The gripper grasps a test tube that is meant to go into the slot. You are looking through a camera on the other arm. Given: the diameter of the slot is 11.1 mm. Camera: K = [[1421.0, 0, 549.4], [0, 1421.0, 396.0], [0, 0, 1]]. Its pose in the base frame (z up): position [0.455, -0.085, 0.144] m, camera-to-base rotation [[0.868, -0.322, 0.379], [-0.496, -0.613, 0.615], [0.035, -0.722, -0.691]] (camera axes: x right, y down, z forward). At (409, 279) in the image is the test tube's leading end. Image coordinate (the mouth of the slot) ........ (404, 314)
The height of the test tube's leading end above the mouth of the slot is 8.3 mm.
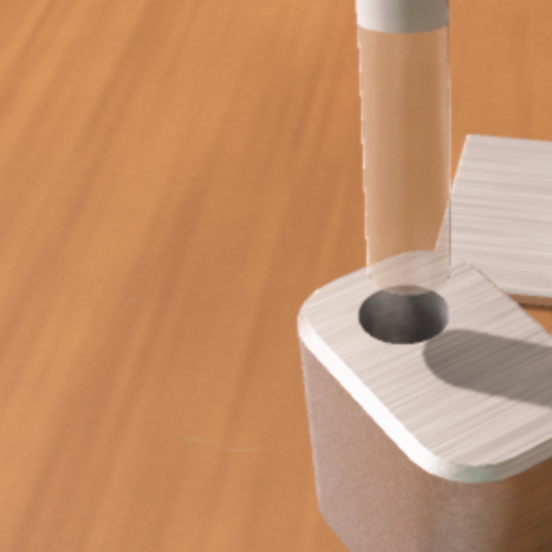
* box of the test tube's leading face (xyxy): [372, 264, 447, 294]
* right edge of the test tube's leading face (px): (447, 278)
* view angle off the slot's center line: 50°
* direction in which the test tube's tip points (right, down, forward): [-0.03, 0.88, 0.48]
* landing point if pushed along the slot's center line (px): (412, 334)

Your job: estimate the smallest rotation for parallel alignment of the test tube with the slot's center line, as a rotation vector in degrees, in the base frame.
[13, -7, 0]

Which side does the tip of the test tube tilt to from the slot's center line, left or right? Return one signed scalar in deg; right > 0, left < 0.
-1

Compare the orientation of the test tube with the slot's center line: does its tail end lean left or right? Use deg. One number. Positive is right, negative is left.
+1

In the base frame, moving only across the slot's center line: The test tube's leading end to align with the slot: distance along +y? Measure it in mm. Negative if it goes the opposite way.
+3.7

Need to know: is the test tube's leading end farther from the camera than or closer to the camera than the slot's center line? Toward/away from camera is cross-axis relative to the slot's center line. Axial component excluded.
closer

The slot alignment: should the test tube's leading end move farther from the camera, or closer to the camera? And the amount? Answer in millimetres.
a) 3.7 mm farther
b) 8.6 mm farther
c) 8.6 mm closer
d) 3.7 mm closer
a

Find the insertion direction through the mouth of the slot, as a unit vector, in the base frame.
[0.00, 0.00, -1.00]

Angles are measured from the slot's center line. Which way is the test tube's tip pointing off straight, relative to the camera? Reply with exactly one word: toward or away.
toward

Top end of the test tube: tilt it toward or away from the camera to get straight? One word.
toward

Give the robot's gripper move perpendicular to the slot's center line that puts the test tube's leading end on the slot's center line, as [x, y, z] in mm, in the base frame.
[0.8, 3.7, 0.0]
